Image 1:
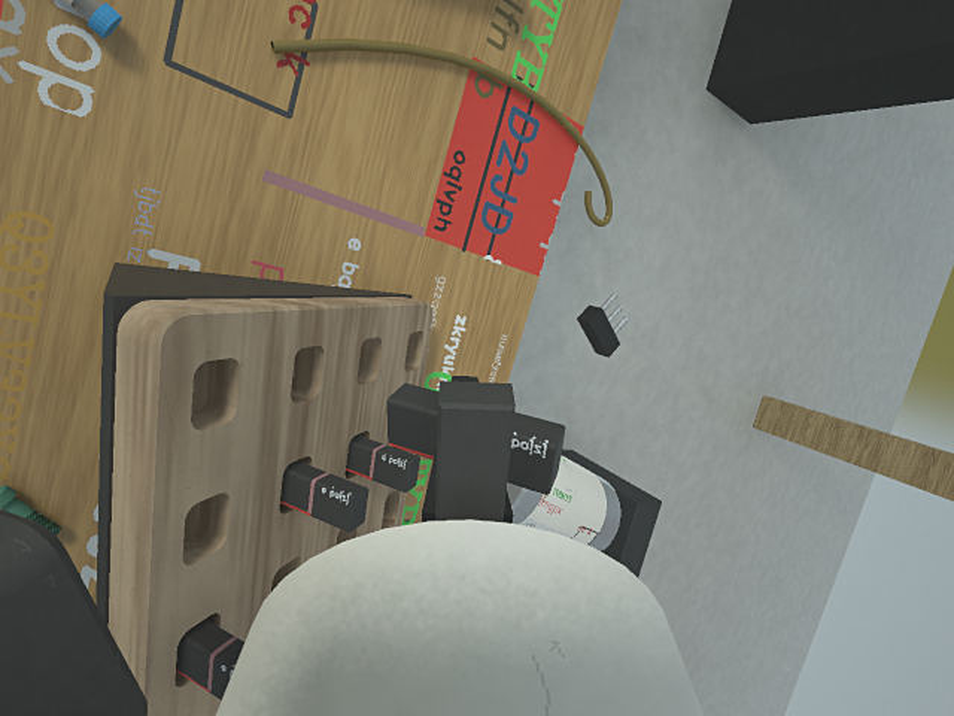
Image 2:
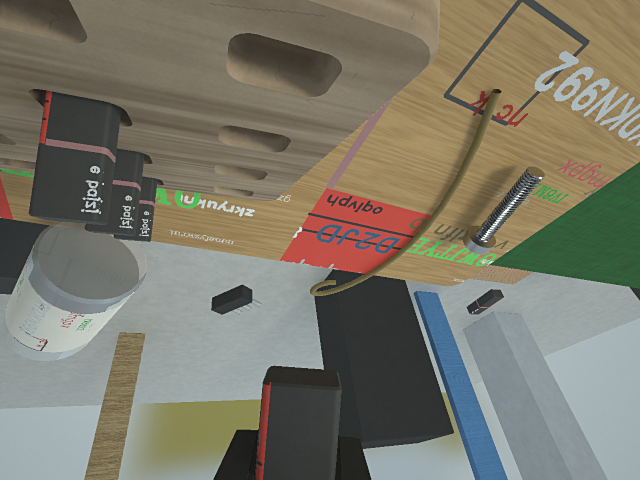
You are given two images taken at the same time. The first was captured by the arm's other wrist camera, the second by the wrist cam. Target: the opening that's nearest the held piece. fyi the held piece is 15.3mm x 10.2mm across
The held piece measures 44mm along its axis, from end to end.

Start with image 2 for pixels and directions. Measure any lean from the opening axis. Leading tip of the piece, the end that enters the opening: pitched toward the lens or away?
Toward the lens

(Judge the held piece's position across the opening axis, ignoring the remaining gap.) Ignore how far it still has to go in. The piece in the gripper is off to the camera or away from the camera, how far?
Away from the camera, 6.4 mm.

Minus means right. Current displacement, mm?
-8.3 mm
